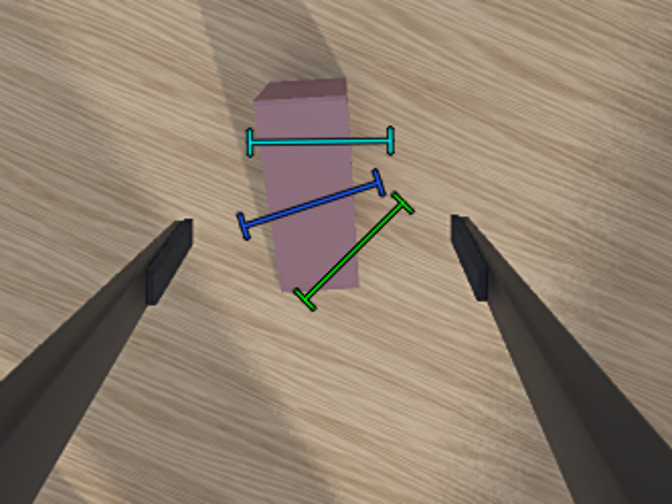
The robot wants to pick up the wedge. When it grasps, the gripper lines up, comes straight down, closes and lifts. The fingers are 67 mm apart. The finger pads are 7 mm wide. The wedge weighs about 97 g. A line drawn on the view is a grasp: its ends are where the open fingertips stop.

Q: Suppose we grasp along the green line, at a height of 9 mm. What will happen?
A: It slips out of the fingers as they lift.
